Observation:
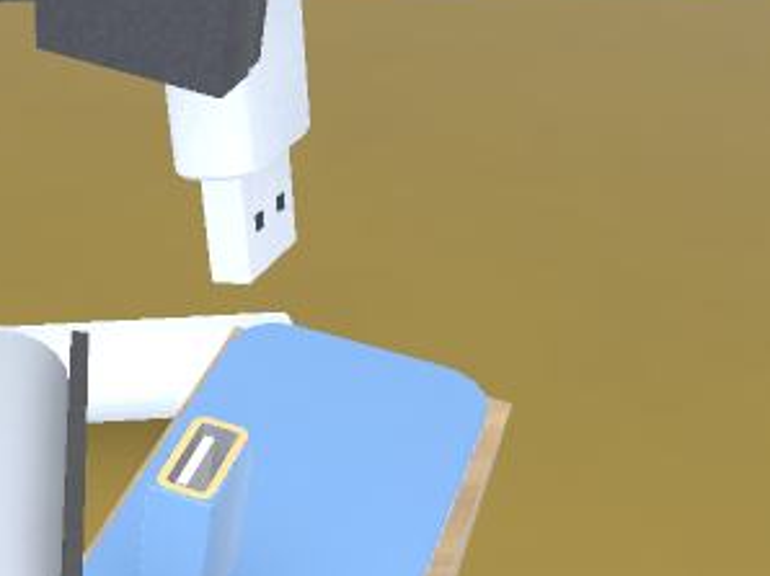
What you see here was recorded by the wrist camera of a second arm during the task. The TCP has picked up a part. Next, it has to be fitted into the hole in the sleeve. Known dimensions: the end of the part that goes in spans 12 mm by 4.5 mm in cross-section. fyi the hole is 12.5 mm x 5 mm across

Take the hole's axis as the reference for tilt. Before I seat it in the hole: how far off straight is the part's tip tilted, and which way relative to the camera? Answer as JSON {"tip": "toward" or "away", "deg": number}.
{"tip": "toward", "deg": 10}

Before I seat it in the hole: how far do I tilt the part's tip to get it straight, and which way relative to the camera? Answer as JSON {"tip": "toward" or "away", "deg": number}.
{"tip": "away", "deg": 10}

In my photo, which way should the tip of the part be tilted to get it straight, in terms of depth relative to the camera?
Away from the camera

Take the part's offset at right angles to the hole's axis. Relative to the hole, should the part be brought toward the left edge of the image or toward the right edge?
It should be brought toward the left edge.

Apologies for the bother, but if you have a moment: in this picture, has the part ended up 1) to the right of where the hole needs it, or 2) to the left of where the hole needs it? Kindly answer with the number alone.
1

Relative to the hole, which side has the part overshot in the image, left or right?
Right

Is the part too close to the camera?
Yes.

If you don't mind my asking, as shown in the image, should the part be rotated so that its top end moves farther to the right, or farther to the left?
Its top end should move 13° farther to the right.

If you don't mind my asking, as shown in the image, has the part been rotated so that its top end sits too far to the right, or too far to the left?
Its top end sits 13° too far to the left.

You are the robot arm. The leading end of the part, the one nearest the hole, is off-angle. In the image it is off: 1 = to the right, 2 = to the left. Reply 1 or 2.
1

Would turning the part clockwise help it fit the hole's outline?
No.
